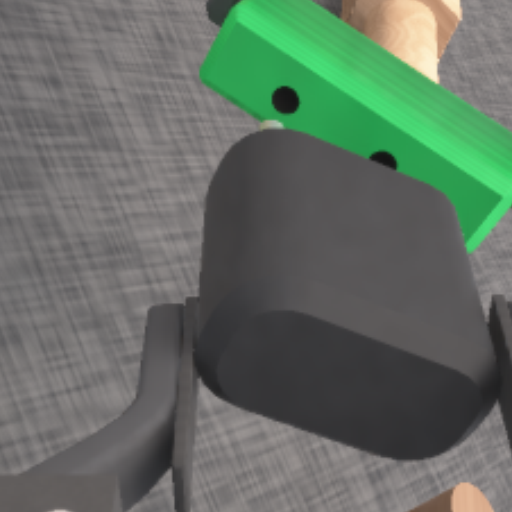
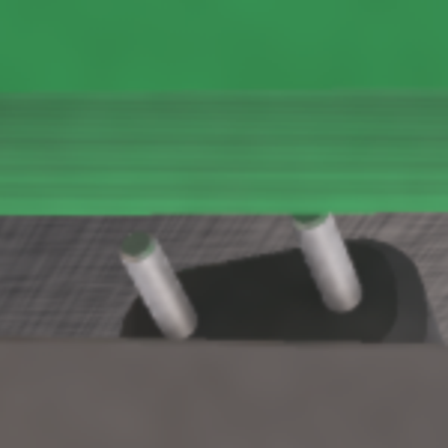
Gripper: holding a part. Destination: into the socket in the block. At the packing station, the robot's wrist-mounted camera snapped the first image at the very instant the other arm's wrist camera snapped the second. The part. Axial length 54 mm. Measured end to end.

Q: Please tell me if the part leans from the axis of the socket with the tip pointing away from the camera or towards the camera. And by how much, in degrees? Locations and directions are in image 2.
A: Away, 1°

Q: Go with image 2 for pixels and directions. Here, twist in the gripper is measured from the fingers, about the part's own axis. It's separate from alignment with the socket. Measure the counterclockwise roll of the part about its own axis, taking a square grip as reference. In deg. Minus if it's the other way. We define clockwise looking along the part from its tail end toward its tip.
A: -26

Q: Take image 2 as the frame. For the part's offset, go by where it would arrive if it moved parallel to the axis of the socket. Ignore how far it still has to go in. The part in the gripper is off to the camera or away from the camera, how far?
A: To the camera, 1.0 mm.

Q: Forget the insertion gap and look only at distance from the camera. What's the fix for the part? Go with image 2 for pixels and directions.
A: Move it away from the camera.

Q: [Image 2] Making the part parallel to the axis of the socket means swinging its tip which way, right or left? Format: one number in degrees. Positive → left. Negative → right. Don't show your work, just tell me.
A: -20

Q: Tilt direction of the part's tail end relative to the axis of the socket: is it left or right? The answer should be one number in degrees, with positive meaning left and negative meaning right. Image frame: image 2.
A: -20

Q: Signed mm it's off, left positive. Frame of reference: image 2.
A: -1.2 mm

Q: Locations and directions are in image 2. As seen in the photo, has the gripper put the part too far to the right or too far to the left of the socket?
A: It has put it too far to the right.

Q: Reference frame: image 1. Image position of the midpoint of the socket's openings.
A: (333, 132)

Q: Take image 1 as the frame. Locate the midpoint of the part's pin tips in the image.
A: (326, 153)

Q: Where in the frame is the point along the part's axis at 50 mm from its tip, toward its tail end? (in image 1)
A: (347, 364)

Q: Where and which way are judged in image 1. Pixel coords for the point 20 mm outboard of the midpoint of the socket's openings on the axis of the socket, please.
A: (298, 180)

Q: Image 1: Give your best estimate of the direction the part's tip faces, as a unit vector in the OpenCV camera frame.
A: [0.04, -0.61, 0.79]

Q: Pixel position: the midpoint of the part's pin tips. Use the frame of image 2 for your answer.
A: (220, 227)

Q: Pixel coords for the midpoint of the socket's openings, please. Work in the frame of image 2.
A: (213, 157)

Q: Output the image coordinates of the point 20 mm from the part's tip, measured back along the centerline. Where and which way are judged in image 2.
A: (271, 335)

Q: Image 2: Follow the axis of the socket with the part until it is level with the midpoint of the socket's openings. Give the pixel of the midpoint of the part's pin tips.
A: (224, 165)

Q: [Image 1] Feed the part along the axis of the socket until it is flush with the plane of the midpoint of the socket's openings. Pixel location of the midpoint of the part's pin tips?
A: (342, 130)
